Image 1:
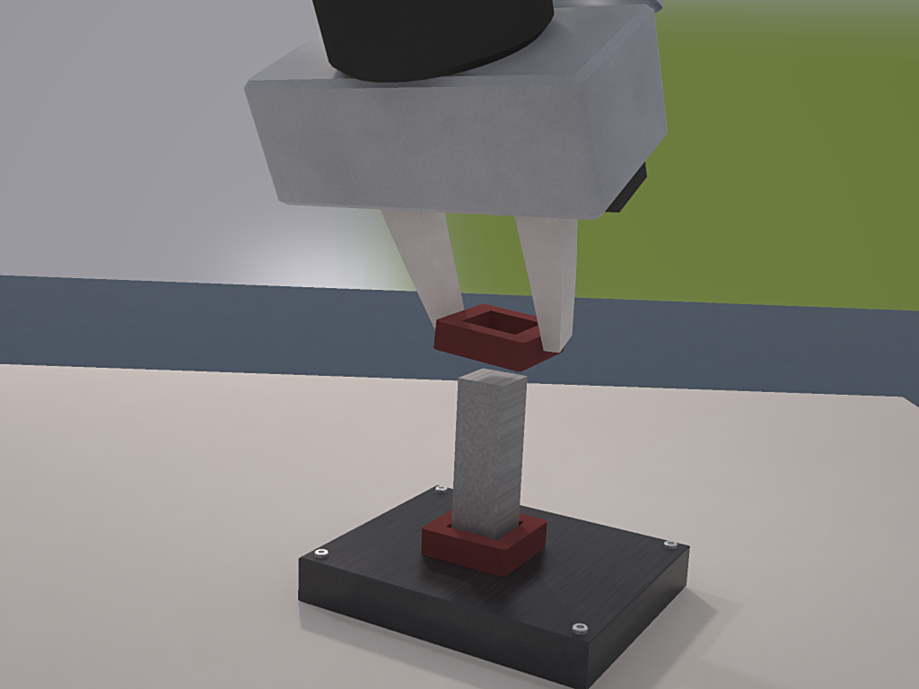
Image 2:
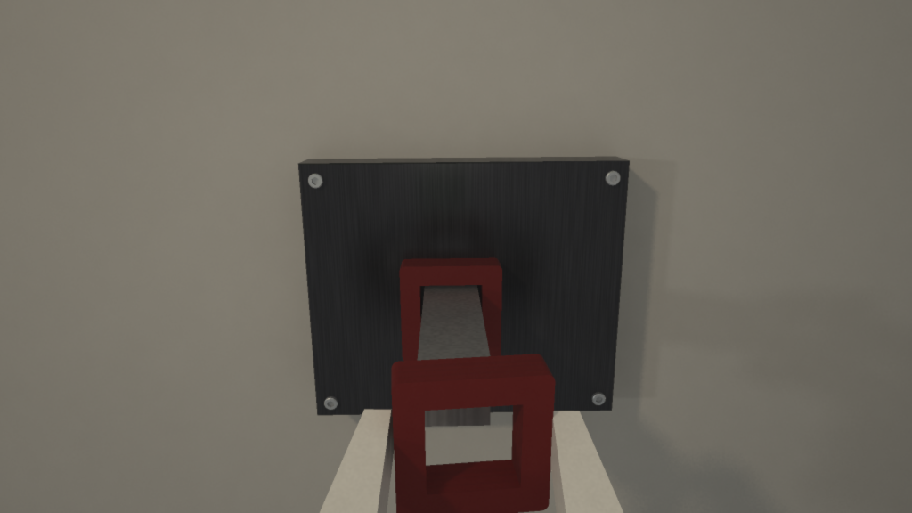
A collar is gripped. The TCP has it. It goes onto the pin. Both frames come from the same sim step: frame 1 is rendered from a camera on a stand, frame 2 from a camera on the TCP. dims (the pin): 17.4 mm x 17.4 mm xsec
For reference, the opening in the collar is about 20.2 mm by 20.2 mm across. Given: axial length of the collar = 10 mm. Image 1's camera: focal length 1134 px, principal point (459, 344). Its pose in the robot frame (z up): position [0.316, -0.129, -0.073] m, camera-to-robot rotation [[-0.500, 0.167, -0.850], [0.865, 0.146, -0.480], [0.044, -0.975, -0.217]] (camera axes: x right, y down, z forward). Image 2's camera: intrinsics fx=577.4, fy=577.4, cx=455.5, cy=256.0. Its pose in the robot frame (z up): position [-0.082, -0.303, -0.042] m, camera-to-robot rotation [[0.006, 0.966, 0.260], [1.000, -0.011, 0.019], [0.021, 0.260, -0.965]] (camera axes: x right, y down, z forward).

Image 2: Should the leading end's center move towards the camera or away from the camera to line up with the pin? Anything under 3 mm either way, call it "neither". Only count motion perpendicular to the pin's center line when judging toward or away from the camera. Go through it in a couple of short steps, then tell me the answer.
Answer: Image 2: leading end at (468, 423), pin at (454, 393)
Image 1: leading end at (499, 350), pin at (493, 376)
Let g be the gap along the axis, d the offset away from image 2's camera, and s the offset to the right in image 2
s ≈ 2.8 mm
In image 2 it looks 6.7 mm out along the axis: 0.48 g + 0.88 d - 0.02 s = 6.7
In image 1 it looks 9.0 mm out along the axis: 0.97 g - 0.22 d - 0.1 s = 9.0
Solving: g = 10.1 mm, d = 2.2 mm
Answer: neither
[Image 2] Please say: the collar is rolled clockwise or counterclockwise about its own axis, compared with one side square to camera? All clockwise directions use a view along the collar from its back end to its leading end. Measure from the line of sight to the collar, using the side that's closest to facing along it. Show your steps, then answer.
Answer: Across its leading end, its midline runs from (393, 428) to (540, 419)
Square to the camera, that would run from (395, 441) to (539, 406)
So it's rolled about 11° clockwise
Answer: clockwise
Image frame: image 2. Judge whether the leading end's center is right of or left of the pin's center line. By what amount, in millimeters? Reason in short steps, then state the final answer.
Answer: Leading end at (468, 423), pin at (454, 393)
Gap along the axis ≈ 10.1 mm
Pushed straight on, it lands at (466, 401)
Its miss has a component of 11.6 px right
Scale that way ≈ 4.17 px/mm
Offset = 11.6 / 4.17 = 2.8 mm
Answer: right, 2.8 mm
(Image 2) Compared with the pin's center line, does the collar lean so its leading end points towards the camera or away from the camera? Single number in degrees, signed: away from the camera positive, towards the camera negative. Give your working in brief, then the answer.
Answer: Leading end at (468, 423)
10 mm back along its center line: (474, 451)
If it were straight, that would be at (470, 449)
The difference has a component of 1.5 px away from the camera
At about 4.24 px/mm, that's 1.5 / 4.24 = 0.4 mm
Its back end leans asin(0.4 / 10) = 2° that way, so its leading end points towards the camera
Answer: -2
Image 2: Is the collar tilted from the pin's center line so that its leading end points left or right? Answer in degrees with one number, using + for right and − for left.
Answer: -5
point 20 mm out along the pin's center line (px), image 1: (496, 319)
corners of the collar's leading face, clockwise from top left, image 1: (431, 348), (480, 330), (564, 351), (520, 373)
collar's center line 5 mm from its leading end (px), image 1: (500, 336)
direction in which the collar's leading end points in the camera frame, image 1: [-0.10, 0.95, 0.28]
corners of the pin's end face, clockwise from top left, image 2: (417, 361), (490, 359), (490, 425), (418, 426)
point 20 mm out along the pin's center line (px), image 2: (456, 441)
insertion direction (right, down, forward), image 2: [-0.02, -0.26, 0.97]
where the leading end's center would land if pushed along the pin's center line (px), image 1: (497, 379)
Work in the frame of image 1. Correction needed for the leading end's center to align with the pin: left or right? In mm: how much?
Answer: left, 1.6 mm
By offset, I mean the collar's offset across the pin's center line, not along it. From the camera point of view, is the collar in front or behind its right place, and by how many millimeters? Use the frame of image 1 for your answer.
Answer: In front, 3.2 mm
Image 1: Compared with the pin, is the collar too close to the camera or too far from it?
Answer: Too close
